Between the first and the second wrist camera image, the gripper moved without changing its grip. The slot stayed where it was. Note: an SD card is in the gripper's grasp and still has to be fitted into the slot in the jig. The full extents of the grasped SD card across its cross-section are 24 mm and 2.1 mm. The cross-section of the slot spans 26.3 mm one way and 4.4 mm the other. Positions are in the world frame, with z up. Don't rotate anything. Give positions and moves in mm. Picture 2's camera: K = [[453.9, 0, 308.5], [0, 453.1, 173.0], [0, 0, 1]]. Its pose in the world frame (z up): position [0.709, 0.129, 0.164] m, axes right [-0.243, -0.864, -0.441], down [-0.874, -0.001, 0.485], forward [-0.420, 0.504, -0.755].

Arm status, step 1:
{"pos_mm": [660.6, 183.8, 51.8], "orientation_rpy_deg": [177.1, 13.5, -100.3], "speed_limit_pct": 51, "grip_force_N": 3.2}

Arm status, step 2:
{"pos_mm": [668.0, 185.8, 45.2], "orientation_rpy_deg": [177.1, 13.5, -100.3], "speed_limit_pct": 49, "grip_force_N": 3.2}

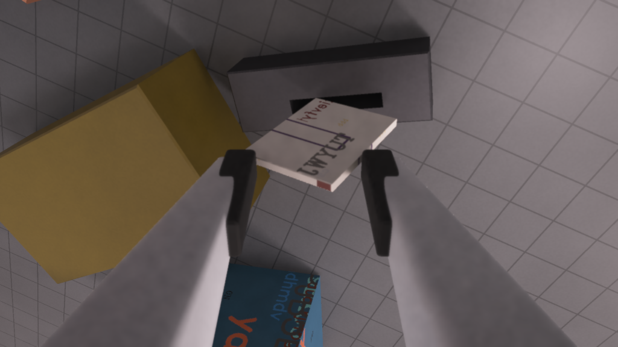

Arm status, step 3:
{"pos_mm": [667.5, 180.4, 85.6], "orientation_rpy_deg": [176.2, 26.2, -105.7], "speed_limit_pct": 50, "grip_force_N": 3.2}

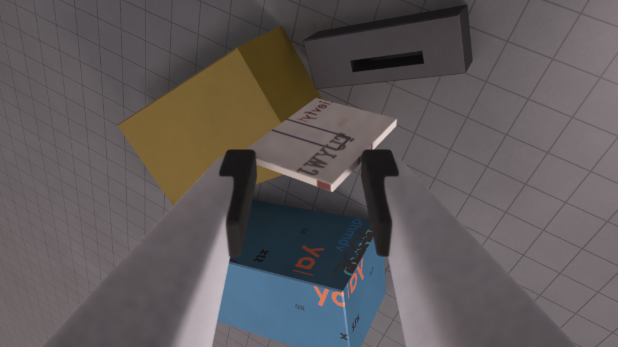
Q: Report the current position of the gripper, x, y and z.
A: [667.5, 180.4, 85.6]
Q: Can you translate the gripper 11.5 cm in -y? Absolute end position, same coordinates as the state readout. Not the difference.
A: [667.5, 65.4, 85.6]
